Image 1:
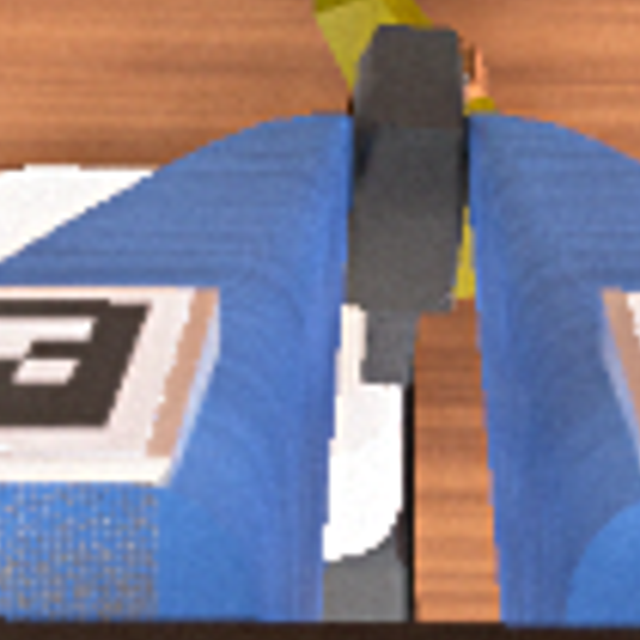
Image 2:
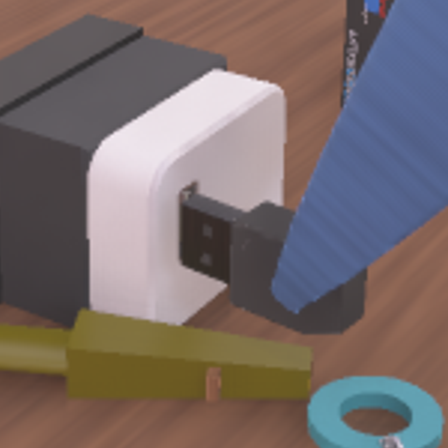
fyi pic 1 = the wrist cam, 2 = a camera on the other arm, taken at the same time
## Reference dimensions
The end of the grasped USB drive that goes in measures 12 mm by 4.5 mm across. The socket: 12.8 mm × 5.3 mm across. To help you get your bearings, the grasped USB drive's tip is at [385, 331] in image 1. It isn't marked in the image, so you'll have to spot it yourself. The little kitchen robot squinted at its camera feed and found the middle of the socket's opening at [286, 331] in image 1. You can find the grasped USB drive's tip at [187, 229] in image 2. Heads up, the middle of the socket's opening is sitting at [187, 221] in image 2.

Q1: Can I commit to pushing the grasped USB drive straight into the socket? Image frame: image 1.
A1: Not yet. Tilt the grasped USB drive's tail end 5 degrees left, pivoting on its tip. Shift the grasped USB drive 9 mm left and 5 mm to the far side. Then slide it straight in.

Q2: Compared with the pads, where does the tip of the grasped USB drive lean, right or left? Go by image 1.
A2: left
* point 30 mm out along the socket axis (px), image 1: [274, 106]
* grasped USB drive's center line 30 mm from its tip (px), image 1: [414, 97]
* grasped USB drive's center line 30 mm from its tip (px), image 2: [340, 288]
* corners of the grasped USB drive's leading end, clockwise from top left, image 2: [179, 202], [196, 192], [195, 255], [179, 265]
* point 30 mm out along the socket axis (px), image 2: [341, 269]
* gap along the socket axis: 6 mm
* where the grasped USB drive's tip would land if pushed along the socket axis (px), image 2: [157, 219]
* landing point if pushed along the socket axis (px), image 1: [386, 374]

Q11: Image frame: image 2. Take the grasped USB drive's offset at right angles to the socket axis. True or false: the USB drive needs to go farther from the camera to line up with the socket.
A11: True

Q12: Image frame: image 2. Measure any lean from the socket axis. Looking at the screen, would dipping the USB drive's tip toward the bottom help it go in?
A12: Yes
